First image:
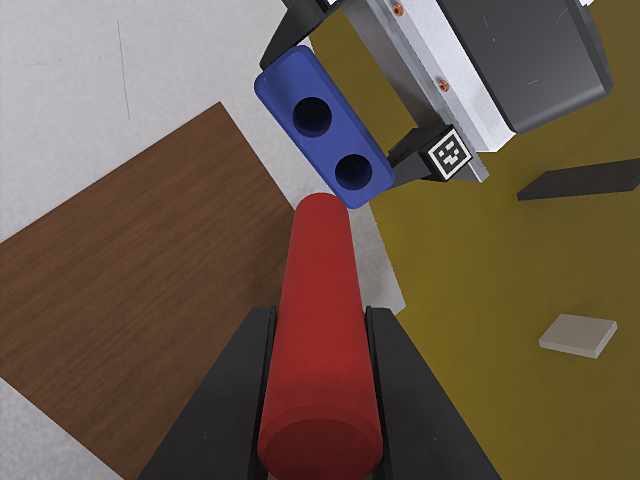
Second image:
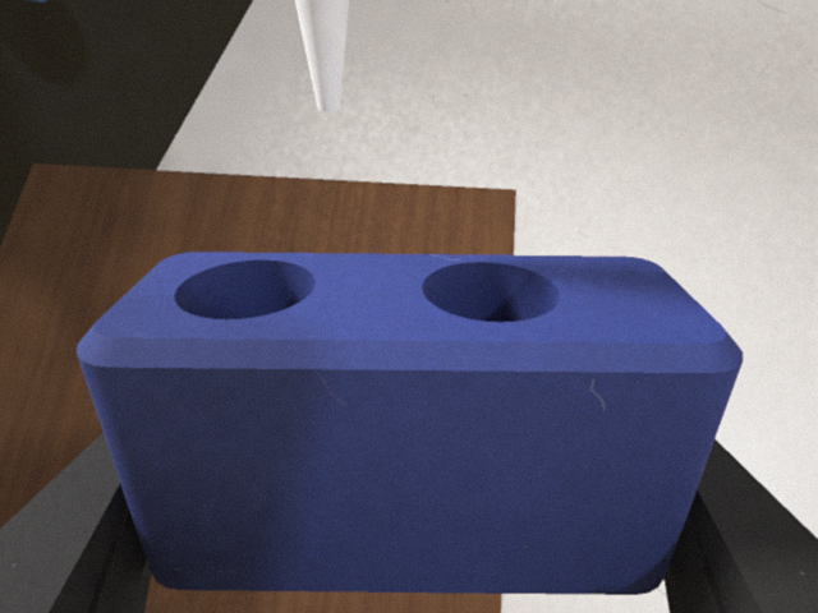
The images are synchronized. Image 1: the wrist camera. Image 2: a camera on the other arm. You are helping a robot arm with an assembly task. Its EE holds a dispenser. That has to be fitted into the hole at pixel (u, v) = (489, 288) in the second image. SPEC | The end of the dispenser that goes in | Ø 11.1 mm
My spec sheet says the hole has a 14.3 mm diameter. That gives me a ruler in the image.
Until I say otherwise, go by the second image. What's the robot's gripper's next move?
Shift the dispenser 1.7 cm to the right and 0.9 cm toward the viewer. Then guide it straight in.
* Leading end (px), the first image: [321, 182]
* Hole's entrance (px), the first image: [312, 117]
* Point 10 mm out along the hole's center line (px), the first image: [311, 122]
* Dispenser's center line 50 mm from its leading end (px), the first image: [321, 249]
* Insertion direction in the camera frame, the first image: [0.01, -0.44, 0.90]
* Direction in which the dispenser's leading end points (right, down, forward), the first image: [0.01, -0.44, 0.90]
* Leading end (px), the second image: [328, 109]
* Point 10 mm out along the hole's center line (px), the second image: [498, 195]
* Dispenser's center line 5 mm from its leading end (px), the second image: [325, 57]
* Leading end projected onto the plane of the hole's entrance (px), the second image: [337, 255]
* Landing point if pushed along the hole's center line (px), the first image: [321, 169]
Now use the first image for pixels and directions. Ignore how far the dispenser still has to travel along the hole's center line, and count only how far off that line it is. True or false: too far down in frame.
True
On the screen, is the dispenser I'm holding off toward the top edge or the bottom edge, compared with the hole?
bottom
